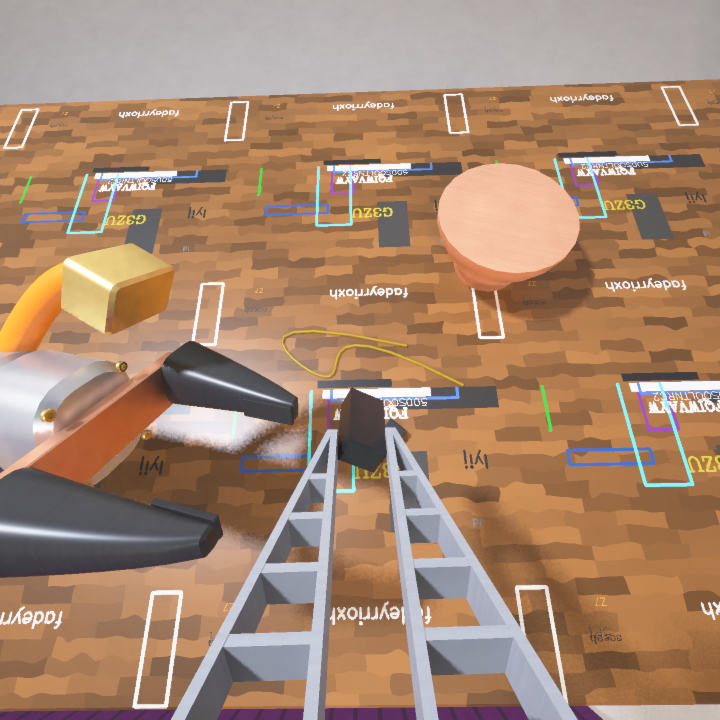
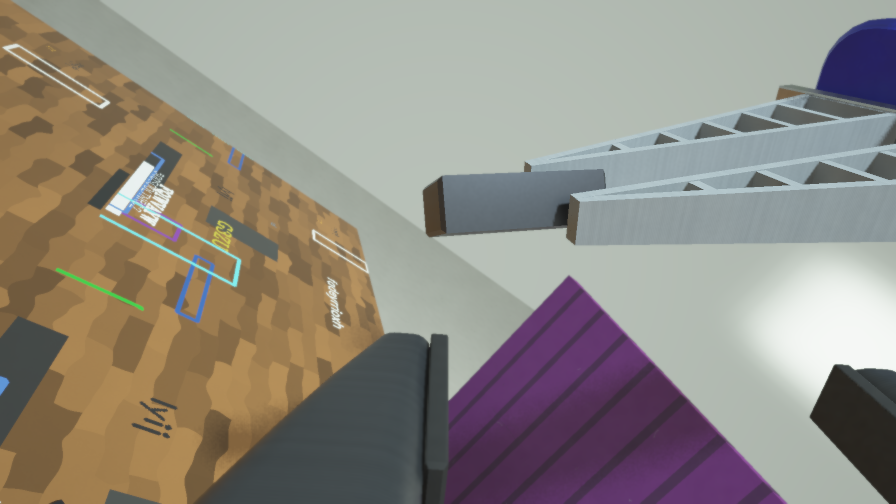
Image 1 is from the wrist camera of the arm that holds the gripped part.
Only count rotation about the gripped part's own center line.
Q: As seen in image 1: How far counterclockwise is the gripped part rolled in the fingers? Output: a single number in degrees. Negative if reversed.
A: -28

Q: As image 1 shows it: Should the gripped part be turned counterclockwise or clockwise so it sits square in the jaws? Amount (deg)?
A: 28° counterclockwise

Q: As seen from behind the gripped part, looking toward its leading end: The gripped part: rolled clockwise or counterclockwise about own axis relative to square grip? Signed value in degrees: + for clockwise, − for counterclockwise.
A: 28
